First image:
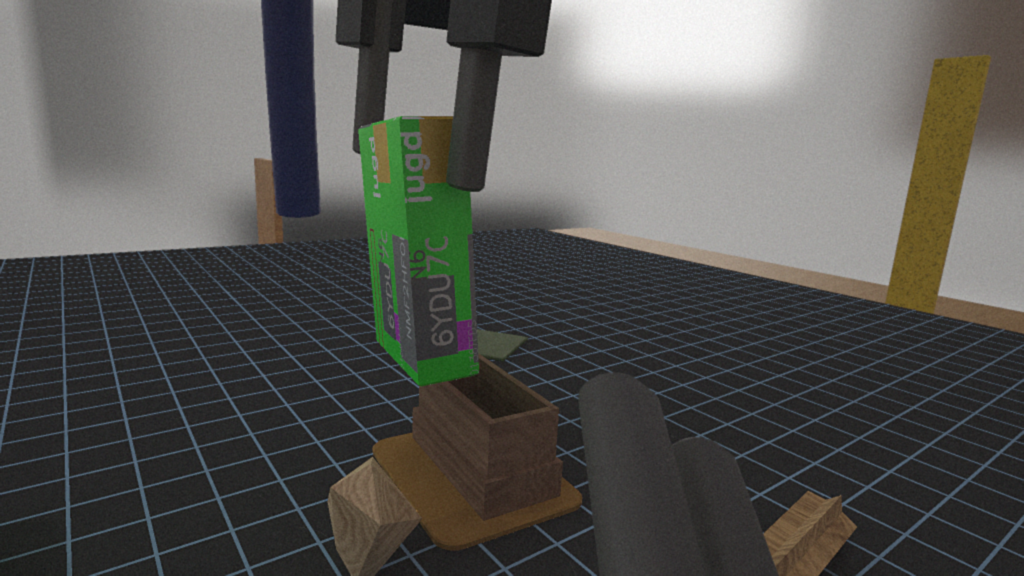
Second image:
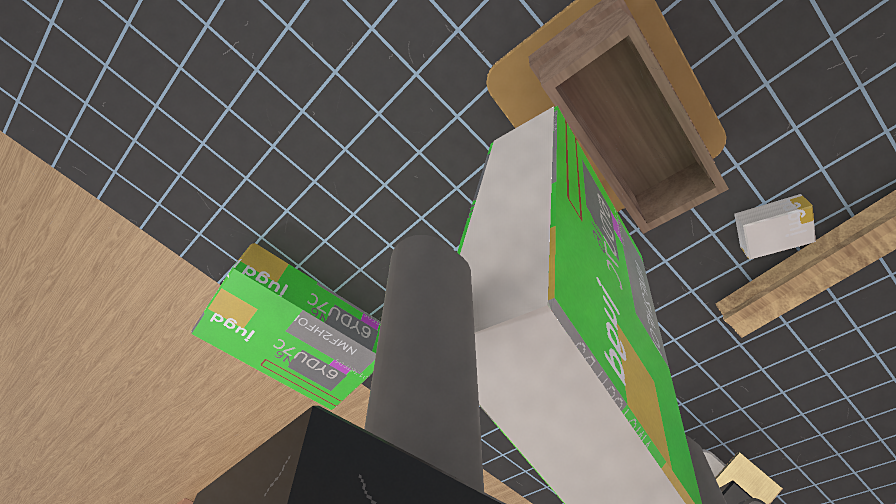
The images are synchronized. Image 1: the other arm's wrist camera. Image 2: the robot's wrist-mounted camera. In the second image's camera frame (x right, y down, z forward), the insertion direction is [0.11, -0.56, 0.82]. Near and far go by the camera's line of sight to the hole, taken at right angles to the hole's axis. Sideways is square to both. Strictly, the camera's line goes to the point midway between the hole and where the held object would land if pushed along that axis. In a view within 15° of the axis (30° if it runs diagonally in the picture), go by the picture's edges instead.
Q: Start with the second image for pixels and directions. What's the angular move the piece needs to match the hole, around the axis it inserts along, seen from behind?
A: 4.3 degrees counterclockwise

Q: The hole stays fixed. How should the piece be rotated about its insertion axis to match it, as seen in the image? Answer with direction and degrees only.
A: counterclockwise 4.3 degrees

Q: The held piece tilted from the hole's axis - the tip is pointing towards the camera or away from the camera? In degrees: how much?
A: Away, 2.3°

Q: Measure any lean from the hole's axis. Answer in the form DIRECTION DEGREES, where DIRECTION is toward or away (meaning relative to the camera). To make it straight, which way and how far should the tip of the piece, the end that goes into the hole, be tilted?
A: toward 2.3

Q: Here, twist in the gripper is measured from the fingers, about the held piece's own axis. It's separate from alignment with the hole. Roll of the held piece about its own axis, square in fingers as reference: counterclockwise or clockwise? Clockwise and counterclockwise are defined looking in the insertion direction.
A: Clockwise

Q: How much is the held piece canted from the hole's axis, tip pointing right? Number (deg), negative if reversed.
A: +4.0

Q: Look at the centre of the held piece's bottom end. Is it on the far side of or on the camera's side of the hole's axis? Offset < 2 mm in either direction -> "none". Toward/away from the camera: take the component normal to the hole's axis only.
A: Far side

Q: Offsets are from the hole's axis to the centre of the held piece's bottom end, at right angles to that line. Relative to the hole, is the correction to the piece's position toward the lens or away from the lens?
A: Toward the lens

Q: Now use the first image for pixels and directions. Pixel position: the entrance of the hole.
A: [483, 383]

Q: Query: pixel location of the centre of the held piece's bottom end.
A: [423, 357]

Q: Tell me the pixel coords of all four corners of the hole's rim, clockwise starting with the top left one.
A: [427, 364], [476, 356], [548, 406], [492, 419]

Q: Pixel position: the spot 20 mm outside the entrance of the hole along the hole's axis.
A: [485, 336]

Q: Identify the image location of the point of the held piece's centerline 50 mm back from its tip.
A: [414, 224]

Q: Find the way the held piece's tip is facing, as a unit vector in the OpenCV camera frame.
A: [0.03, 0.97, 0.22]

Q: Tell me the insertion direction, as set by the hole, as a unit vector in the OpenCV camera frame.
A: [-0.05, 0.97, 0.24]

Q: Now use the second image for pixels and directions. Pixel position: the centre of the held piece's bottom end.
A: [568, 200]

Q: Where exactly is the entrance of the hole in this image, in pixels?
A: [638, 139]

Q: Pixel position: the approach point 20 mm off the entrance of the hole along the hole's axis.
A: [654, 166]

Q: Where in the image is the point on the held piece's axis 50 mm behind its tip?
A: [572, 306]

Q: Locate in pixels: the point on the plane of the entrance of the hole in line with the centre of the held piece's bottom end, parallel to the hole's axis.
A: [564, 179]

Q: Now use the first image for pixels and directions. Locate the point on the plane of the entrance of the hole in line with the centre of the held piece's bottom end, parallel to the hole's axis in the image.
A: [423, 393]
